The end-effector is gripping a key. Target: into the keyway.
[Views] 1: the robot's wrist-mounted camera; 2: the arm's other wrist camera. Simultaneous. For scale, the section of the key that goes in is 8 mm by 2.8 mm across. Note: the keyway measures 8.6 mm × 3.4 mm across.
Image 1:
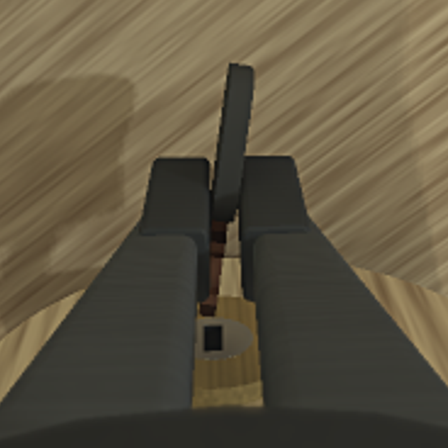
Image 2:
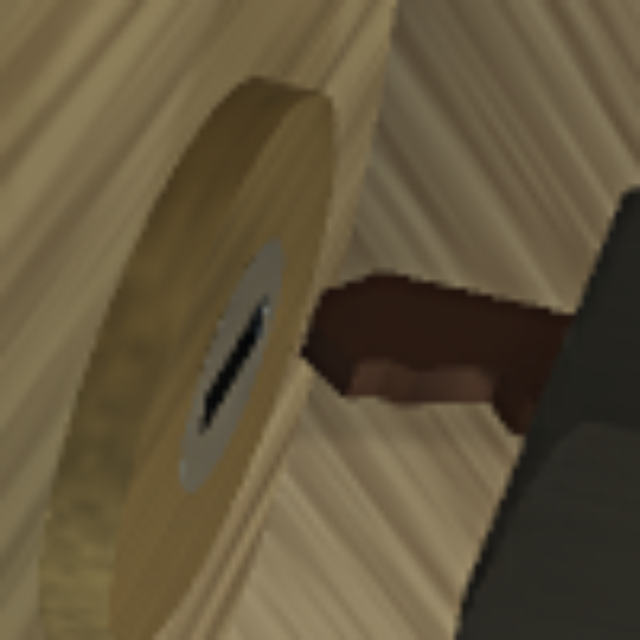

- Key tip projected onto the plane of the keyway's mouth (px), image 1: (207, 328)
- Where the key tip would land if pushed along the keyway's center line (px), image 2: (257, 312)
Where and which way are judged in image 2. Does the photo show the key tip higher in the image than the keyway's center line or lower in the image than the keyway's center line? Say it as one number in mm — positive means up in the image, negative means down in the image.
2.9
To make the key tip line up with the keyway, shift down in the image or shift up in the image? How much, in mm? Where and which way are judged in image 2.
Down, 2.9 mm
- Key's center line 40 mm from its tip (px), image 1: (238, 89)
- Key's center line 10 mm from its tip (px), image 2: (484, 362)
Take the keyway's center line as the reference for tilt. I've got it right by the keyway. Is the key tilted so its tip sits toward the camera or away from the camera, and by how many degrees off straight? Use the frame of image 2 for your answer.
Tip toward the camera, 13°
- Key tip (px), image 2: (309, 324)
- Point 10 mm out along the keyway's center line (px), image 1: (211, 286)
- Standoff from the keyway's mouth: 3.0 mm
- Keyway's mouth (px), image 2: (233, 363)
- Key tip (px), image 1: (206, 314)
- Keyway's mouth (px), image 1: (212, 338)
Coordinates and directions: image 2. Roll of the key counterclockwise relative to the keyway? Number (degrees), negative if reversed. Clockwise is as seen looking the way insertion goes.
-1
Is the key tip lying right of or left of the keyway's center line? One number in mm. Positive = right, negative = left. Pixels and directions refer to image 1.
-1.0
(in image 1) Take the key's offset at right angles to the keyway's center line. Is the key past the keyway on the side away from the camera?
Yes
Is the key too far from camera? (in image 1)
Yes
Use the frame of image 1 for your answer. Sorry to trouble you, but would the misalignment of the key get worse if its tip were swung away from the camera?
No
